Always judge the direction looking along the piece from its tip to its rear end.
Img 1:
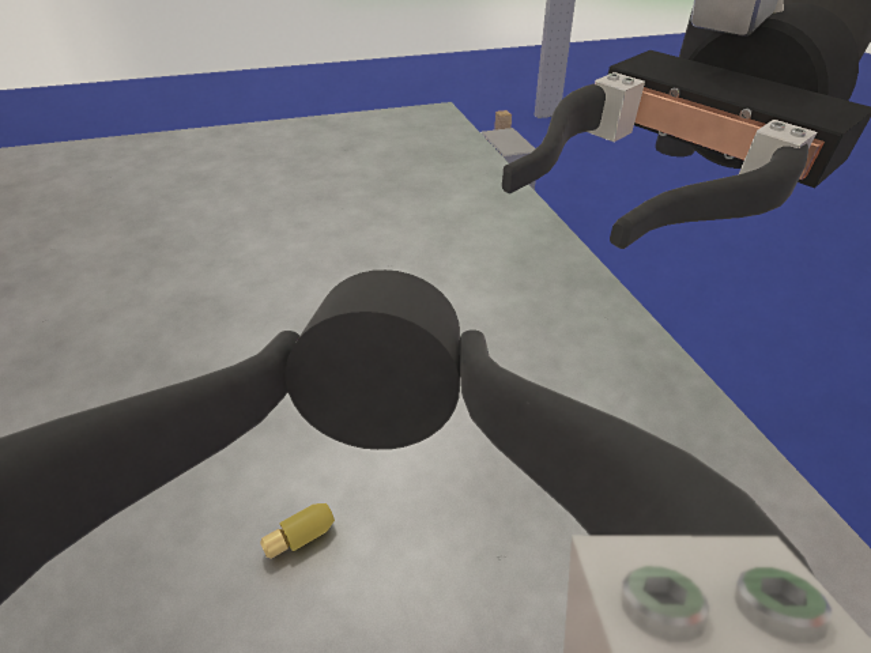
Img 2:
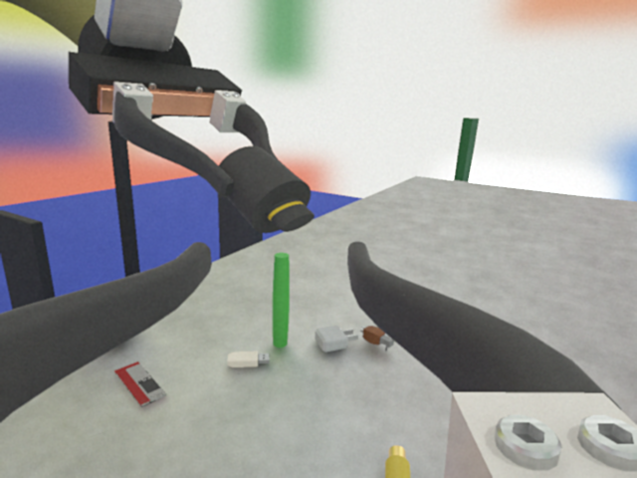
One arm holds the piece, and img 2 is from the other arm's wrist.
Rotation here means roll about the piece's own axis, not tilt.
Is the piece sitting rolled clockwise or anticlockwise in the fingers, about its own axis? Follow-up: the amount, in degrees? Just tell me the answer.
anticlockwise, 11 degrees
